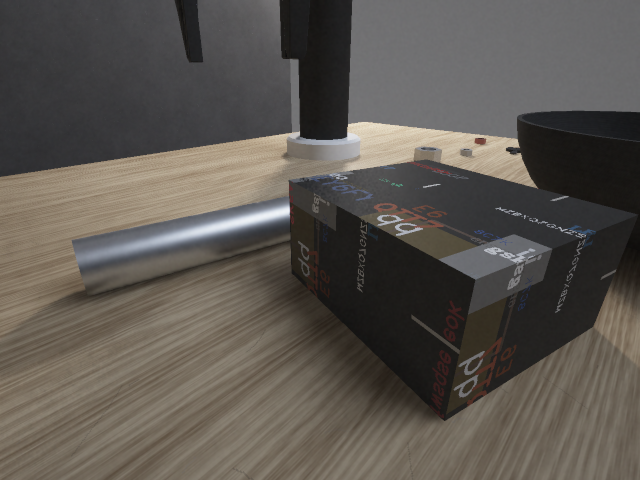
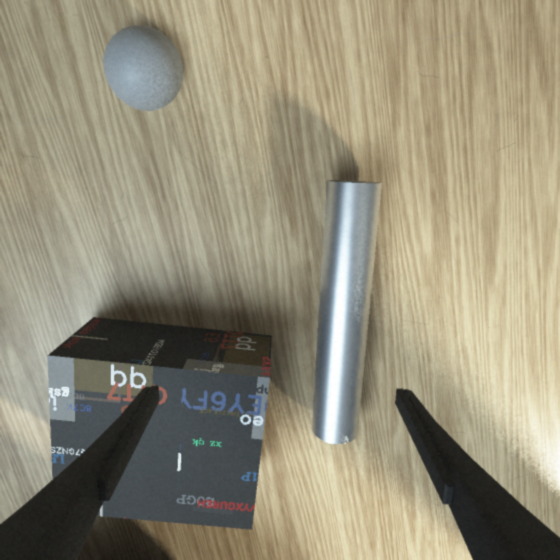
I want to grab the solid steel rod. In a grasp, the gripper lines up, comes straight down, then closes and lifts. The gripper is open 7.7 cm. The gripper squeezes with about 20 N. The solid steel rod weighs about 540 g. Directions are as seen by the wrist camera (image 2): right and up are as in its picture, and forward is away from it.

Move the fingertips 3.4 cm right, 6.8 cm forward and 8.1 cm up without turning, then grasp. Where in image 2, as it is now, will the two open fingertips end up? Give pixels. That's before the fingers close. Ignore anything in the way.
(268, 188) and (426, 190)

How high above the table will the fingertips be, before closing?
0.7 cm

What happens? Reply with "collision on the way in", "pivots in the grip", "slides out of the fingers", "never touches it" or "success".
pivots in the grip

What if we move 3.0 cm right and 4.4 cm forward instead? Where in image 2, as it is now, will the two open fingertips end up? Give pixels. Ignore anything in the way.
(258, 365) and (436, 367)

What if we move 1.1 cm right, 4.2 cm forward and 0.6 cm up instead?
(213, 353) and (394, 355)

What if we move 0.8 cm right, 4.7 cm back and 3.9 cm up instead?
(134, 270) and (491, 274)
